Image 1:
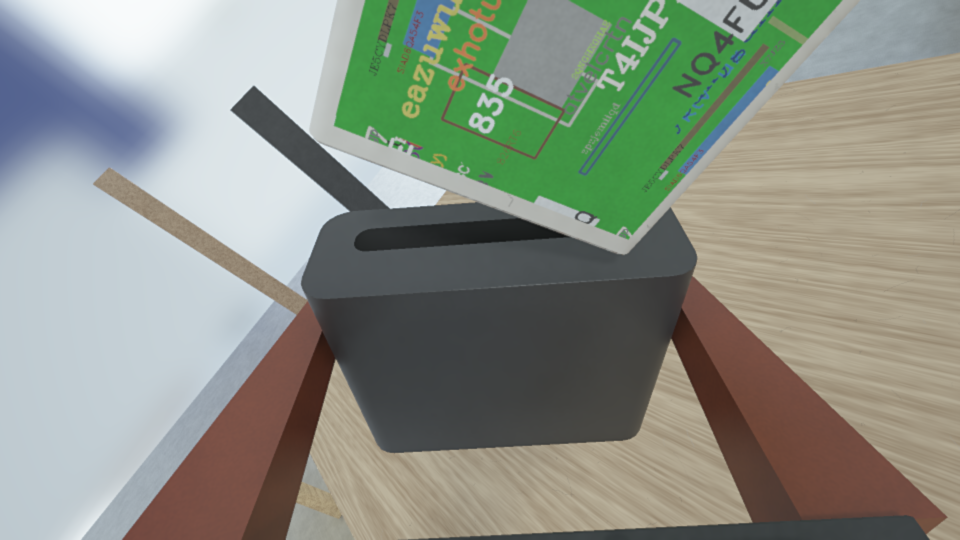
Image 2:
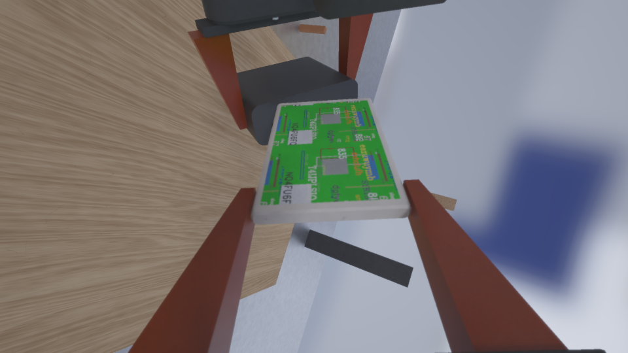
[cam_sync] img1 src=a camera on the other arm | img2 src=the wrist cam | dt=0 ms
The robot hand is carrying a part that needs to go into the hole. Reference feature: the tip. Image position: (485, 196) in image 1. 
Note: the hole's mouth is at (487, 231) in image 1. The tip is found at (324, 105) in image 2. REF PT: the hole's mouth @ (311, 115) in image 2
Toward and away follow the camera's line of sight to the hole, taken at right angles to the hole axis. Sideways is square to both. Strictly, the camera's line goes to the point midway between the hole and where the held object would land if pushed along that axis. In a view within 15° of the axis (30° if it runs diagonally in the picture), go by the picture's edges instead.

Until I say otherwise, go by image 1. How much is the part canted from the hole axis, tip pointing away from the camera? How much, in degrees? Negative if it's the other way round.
1.8
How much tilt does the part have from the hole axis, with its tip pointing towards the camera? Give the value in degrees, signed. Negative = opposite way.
-1.8
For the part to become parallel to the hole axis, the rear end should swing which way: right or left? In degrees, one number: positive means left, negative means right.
29.0
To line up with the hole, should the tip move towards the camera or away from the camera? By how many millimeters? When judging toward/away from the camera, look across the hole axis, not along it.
away, 18.2 mm
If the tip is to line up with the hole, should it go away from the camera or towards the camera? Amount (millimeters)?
away, 18.2 mm
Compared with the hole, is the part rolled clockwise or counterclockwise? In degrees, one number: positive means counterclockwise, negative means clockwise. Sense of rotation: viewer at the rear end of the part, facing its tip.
0.0
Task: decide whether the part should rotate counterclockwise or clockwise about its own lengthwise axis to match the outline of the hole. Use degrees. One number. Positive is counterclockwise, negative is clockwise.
0.0
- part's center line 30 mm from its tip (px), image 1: (563, 57)
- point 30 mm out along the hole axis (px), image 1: (479, 125)
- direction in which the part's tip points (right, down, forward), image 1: [-0.42, 0.66, 0.63]
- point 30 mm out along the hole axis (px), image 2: (329, 130)
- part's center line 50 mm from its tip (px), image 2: (326, 139)
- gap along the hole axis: 23.3 mm
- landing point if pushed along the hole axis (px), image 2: (309, 94)
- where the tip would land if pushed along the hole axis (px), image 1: (491, 278)
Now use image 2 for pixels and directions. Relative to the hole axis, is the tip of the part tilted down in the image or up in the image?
up
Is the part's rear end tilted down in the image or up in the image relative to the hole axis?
down
